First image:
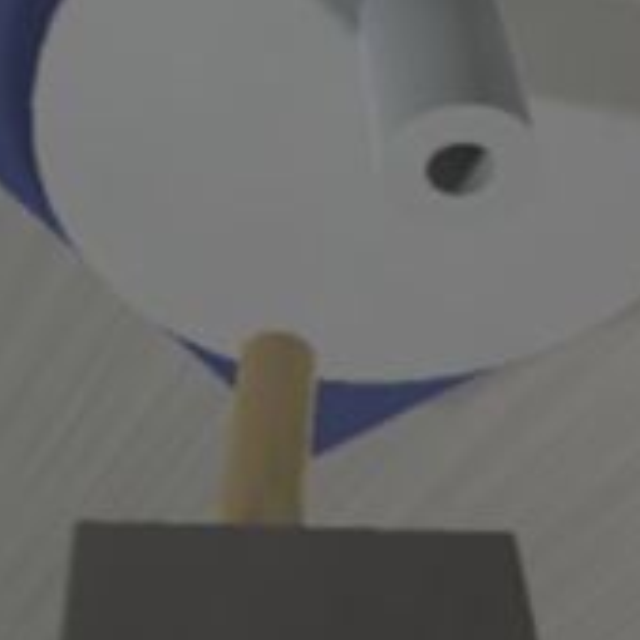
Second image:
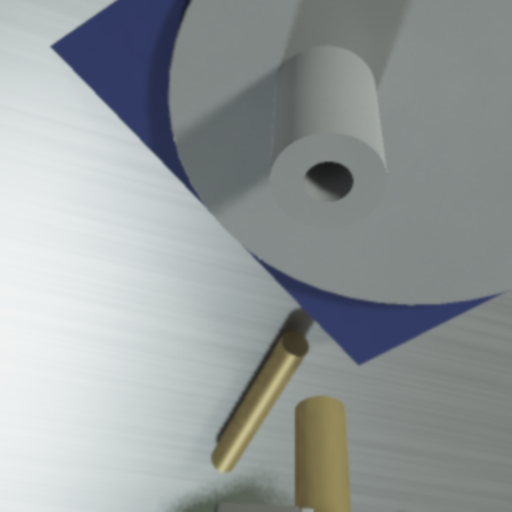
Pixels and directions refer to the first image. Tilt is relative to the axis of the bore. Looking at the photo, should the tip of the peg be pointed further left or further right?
It should be pointed further left.
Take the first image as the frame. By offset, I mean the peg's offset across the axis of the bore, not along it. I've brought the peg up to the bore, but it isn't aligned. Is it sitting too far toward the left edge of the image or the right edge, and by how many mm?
The left edge, 15 mm
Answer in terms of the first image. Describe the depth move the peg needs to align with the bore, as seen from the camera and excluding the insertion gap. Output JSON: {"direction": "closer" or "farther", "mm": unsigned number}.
{"direction": "farther", "mm": 3}
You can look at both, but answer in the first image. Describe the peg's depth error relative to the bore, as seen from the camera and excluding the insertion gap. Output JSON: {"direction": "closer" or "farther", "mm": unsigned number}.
{"direction": "closer", "mm": 3}
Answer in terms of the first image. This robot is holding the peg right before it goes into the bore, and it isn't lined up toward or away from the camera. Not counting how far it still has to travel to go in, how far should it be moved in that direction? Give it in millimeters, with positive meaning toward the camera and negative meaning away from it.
-3 mm
